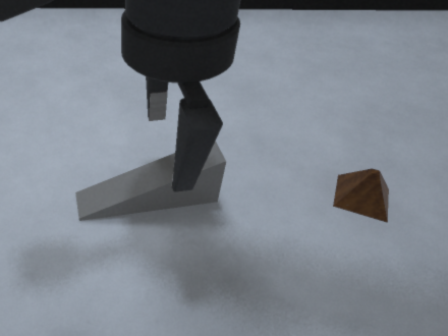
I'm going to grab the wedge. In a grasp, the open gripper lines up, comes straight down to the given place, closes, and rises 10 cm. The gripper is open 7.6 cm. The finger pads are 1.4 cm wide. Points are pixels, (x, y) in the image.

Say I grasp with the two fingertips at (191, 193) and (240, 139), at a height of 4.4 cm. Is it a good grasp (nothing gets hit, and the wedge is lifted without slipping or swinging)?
No.
